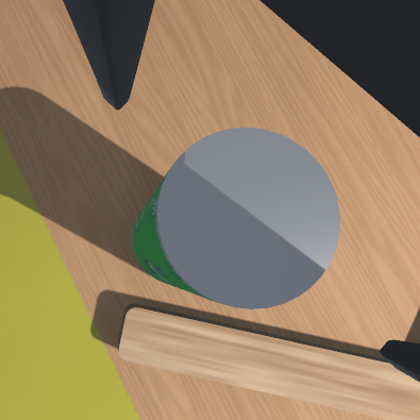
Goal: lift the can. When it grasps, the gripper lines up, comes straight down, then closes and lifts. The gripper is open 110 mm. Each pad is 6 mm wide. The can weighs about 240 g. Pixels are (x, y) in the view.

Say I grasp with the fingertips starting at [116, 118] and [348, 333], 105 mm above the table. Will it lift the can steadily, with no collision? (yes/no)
yes
